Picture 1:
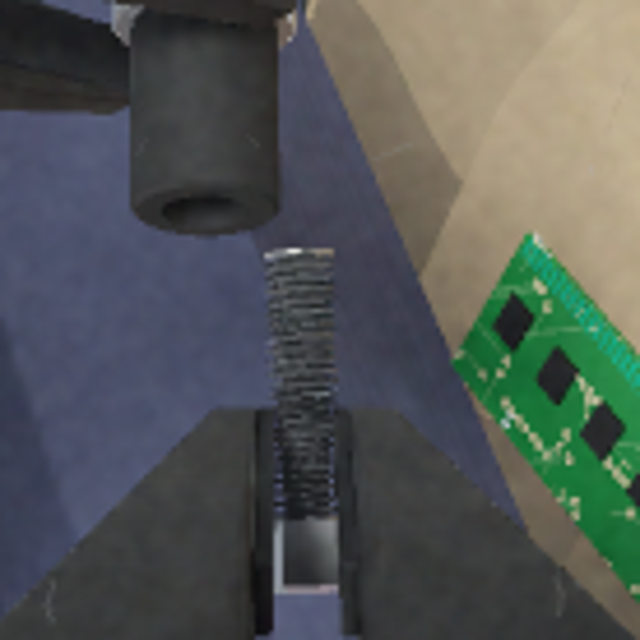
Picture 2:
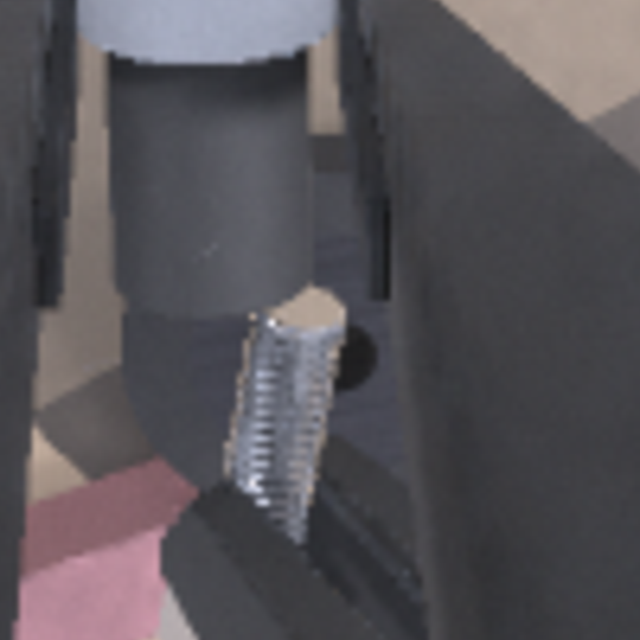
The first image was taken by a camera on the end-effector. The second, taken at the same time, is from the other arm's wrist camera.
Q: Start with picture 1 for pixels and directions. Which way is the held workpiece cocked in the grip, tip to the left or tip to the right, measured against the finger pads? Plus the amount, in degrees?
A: left, 1 deg
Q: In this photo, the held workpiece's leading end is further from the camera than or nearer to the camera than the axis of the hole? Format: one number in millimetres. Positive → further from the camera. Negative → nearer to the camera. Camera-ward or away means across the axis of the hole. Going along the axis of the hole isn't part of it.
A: -1
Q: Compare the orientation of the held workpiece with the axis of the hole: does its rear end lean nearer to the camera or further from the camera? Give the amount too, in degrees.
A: further, 13 deg
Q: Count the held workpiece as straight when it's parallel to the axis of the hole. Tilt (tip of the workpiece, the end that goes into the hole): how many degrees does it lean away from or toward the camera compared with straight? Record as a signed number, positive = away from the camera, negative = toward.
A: -13°
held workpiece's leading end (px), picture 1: (299, 252)
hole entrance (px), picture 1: (205, 212)
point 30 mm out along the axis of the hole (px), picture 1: (207, 570)
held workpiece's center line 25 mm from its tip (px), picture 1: (308, 559)
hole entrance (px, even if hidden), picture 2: (213, 282)
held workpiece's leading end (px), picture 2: (301, 305)
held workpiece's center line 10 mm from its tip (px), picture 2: (276, 437)
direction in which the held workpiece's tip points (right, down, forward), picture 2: [0.17, -0.87, -0.45]
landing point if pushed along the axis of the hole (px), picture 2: (300, 247)
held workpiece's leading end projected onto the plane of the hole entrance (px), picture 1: (298, 206)
